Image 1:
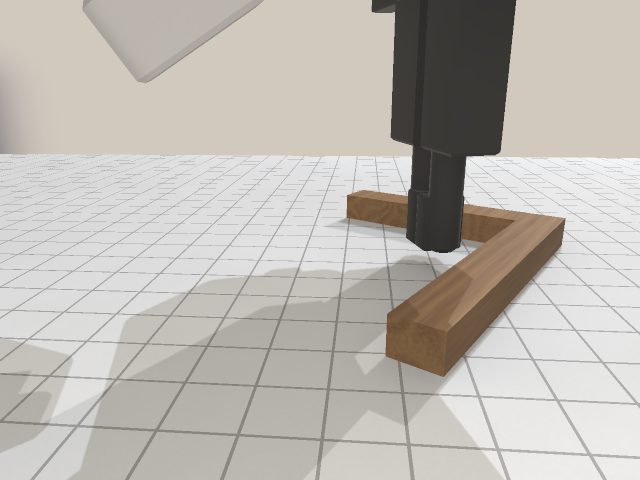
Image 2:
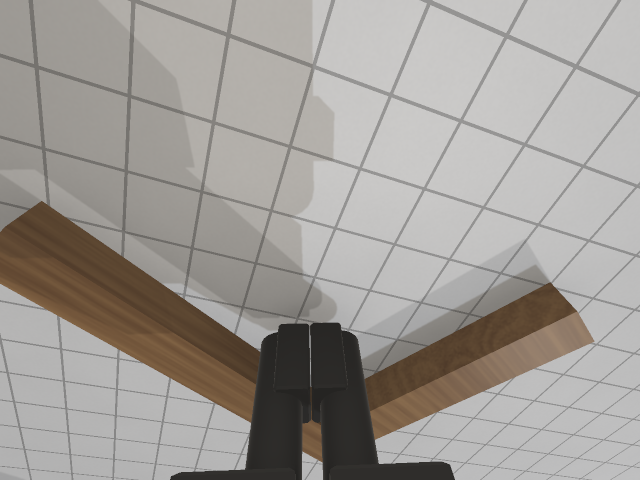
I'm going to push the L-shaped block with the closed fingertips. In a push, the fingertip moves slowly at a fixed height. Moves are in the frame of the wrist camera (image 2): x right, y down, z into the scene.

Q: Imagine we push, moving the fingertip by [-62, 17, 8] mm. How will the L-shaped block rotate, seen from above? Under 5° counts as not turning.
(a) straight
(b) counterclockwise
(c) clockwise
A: b

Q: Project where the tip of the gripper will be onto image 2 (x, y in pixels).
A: [100, 391]

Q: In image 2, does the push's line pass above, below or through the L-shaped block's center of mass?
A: Above it
